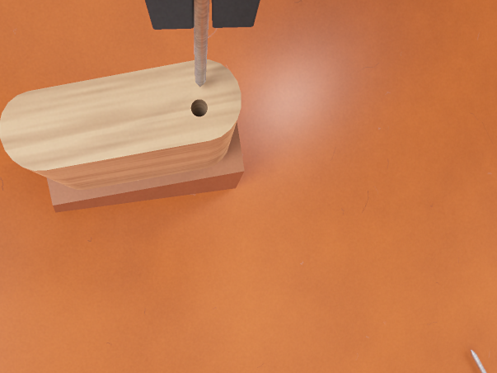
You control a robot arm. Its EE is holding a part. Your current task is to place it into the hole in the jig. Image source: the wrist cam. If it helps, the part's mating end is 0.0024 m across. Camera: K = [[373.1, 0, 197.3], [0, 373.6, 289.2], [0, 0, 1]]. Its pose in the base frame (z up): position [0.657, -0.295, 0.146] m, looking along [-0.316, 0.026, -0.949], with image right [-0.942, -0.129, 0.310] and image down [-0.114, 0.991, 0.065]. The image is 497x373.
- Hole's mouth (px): (199, 108)
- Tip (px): (200, 86)
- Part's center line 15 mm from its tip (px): (200, 52)
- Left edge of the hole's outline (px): (190, 107)
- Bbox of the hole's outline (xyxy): [190, 99, 207, 116]
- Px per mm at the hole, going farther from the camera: 4.6
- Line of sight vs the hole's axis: 19°
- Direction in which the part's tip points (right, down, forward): [0.00, -0.13, 0.99]
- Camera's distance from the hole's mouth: 9.4 cm
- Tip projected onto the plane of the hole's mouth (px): (200, 88)

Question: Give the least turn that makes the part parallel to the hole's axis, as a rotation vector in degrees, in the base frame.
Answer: [0, 0, 0]

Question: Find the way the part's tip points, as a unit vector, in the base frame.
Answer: [-0.30, -0.10, -0.95]

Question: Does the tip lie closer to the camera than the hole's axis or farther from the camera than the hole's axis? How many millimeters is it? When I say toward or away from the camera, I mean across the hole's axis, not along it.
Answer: 4 mm farther

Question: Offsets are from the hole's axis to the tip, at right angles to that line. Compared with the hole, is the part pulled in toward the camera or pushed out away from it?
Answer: Pushed out
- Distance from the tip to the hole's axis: 4 mm
